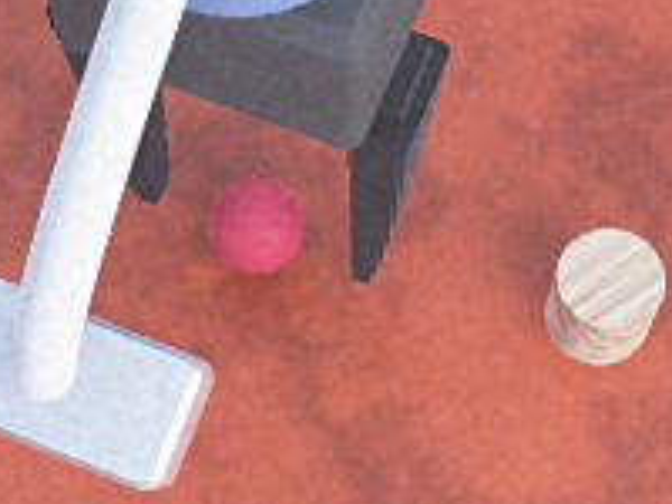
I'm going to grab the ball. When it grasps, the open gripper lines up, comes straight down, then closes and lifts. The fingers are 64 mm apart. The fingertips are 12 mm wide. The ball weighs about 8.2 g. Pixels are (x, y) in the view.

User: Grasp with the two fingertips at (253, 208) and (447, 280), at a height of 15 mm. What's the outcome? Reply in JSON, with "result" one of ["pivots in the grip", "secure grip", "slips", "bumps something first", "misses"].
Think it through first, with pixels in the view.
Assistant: Way in: a finger hits the ball at (246, 201).
Answer: {"result": "bumps something first"}
